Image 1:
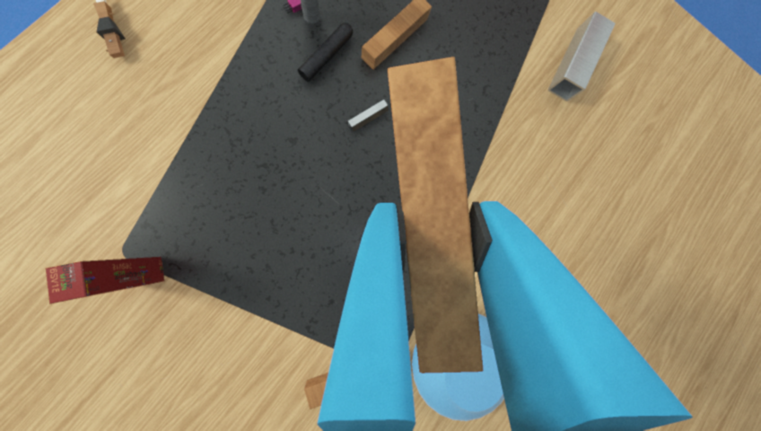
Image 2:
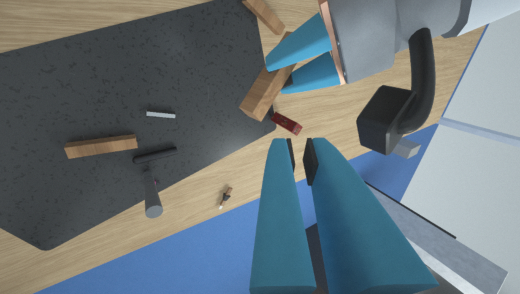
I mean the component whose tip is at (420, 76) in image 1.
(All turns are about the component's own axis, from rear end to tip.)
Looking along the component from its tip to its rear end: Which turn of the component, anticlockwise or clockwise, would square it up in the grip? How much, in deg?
7.3° anticlockwise

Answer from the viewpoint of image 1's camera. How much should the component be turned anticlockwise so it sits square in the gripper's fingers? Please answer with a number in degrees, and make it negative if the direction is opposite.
-7.3
